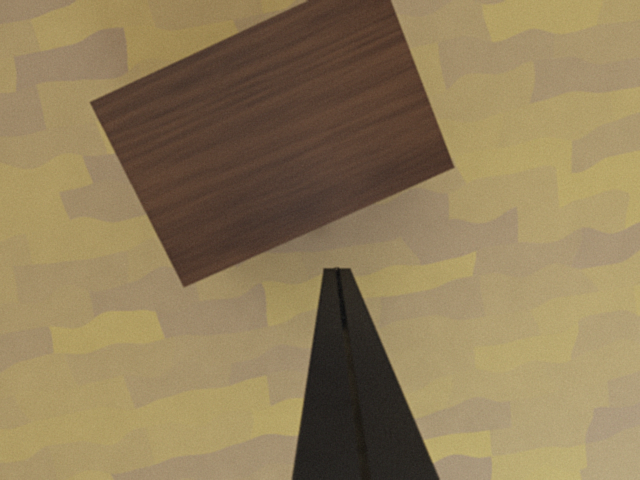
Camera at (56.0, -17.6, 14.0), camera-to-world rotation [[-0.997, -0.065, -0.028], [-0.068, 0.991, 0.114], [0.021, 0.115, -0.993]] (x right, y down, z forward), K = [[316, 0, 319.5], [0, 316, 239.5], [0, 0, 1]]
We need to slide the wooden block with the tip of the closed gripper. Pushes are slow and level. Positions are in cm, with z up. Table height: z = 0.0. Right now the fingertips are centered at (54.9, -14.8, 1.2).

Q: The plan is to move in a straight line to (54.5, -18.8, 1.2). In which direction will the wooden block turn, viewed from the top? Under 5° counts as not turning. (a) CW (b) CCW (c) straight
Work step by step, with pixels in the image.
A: The push goes from (336, 273) to (352, 174).
In the image, it goes mostly up.
The center of mass is at (282, 147).
The push's line passes right of the center of mass.
Pushing up, right of the center of mass, turns it counterclockwise.
Answer: b

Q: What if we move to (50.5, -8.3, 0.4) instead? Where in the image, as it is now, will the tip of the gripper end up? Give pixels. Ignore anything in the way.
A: (417, 412)

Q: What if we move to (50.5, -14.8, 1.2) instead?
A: (440, 279)

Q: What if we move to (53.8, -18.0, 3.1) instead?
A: (379, 194)
